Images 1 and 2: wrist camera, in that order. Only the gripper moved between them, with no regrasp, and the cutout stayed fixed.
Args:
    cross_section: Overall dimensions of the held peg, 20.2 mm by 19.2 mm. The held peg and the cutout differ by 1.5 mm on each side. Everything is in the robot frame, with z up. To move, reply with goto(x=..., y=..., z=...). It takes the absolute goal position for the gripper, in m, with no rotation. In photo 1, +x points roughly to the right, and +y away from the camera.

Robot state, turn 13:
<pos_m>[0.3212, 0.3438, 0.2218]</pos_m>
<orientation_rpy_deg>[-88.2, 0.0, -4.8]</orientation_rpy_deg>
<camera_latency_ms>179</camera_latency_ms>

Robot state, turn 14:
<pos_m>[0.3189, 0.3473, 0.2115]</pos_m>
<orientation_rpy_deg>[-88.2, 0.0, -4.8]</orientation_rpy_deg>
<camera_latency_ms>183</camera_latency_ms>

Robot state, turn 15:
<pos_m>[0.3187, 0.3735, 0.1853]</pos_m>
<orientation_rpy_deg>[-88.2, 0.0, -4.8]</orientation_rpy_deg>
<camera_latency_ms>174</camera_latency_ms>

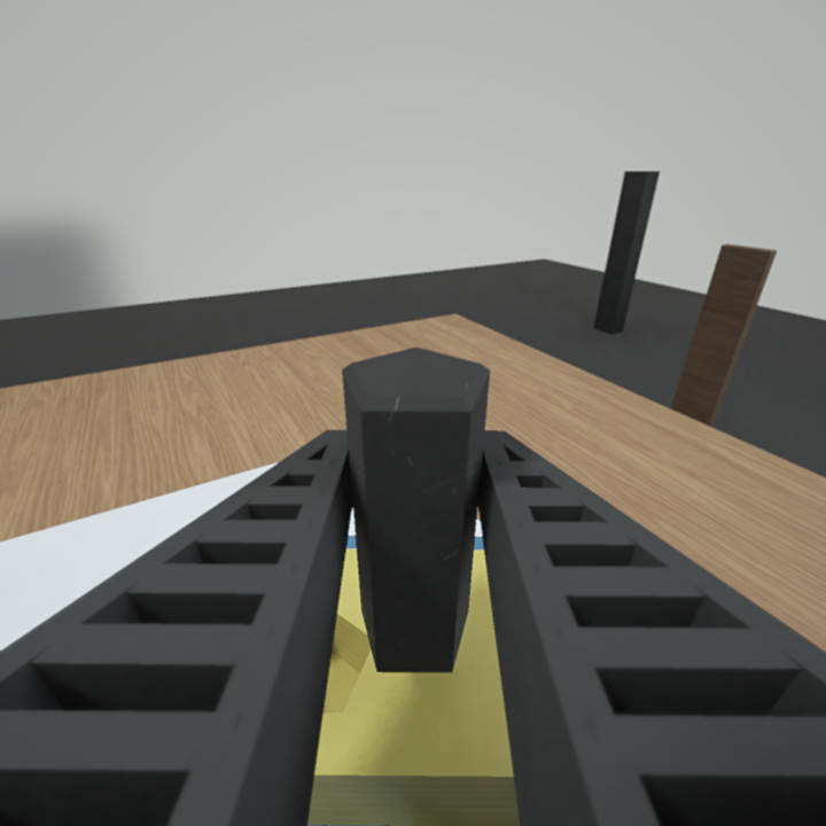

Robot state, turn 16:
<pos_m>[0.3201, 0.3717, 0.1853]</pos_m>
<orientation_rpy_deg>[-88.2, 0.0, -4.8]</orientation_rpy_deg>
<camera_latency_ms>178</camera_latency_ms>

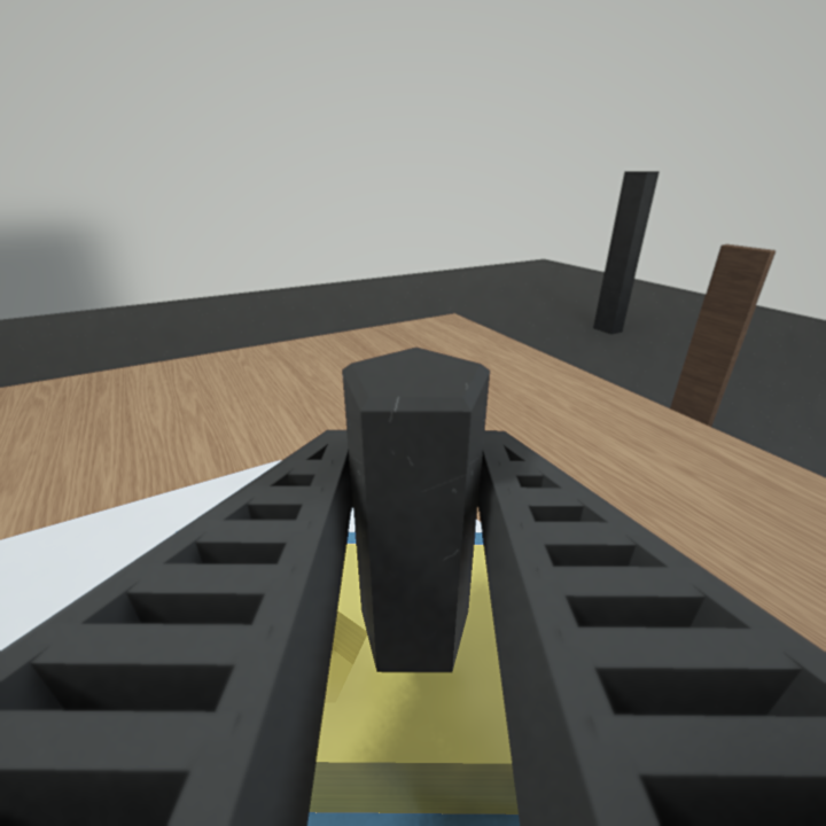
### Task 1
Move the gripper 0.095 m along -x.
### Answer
goto(x=0.2251, y=0.3717, z=0.1853)
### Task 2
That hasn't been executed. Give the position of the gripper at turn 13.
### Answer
[0.3212, 0.3438, 0.2218]
